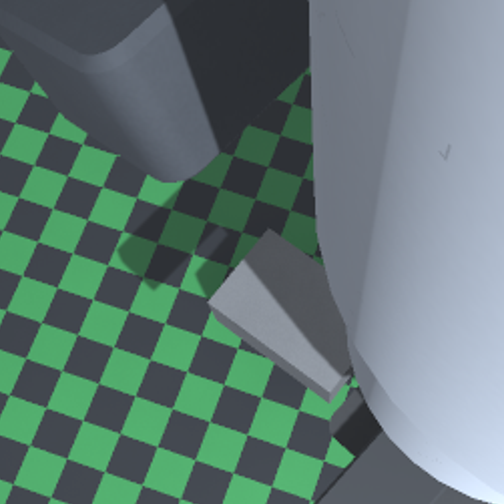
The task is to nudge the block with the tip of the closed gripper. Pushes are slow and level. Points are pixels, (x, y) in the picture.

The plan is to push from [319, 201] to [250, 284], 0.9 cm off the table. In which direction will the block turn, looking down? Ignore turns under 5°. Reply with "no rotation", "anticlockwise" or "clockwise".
anticlockwise
